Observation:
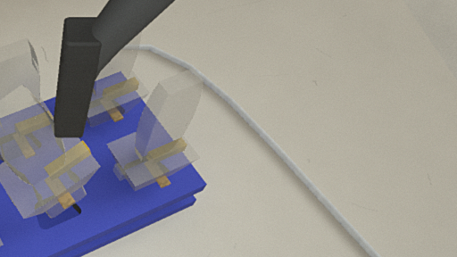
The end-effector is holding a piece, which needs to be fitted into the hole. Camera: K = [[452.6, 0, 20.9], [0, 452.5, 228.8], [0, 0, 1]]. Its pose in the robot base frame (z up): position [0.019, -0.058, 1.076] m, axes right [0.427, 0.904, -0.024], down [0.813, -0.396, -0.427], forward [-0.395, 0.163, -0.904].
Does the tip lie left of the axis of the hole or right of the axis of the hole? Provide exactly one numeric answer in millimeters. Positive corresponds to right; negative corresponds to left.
2.0
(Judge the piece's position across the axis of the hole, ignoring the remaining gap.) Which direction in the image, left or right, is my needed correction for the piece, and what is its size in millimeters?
Left, 2.0 mm
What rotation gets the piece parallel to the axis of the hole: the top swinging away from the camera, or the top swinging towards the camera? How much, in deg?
away, 10°
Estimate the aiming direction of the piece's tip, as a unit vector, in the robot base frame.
[-0.01, 0.30, -0.95]
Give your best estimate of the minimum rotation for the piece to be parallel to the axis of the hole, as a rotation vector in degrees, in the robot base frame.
[-18, 0, 0]
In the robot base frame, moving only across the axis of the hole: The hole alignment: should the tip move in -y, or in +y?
-y
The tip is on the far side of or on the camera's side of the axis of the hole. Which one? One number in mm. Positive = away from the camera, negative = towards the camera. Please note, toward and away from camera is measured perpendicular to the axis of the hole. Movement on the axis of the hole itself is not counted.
-0.4
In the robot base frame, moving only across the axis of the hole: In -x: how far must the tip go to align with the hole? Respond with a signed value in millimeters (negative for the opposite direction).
1.4
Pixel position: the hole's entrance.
(55, 209)
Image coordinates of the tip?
(62, 197)
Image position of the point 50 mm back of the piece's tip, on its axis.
(25, 137)
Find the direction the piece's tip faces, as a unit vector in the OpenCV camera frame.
[0.29, 0.28, 0.91]
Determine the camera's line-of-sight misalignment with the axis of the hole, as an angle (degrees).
28°
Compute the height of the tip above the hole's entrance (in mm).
11.6 mm
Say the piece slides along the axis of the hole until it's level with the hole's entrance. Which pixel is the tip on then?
(60, 210)
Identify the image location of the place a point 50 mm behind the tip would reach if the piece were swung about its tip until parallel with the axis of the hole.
(72, 113)
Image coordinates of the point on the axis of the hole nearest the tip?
(57, 195)
